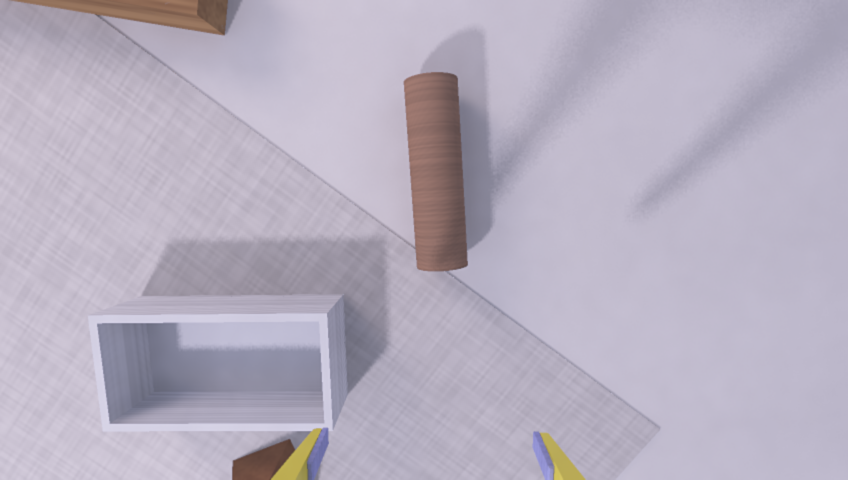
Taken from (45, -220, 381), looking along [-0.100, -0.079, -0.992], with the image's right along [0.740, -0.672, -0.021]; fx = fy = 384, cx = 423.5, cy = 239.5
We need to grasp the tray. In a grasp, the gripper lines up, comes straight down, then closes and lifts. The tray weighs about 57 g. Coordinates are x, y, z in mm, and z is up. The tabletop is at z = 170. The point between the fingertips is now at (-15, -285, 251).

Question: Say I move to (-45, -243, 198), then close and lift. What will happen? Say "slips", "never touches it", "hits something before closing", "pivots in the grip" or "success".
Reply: success

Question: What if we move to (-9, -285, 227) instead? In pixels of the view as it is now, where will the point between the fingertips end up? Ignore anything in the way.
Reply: (440, 393)

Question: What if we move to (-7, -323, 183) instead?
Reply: (487, 398)

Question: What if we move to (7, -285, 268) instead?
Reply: (481, 427)

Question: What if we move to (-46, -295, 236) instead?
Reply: (388, 477)

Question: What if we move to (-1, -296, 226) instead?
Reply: (471, 398)

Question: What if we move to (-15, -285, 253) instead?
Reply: (430, 439)

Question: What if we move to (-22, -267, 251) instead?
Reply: (381, 413)
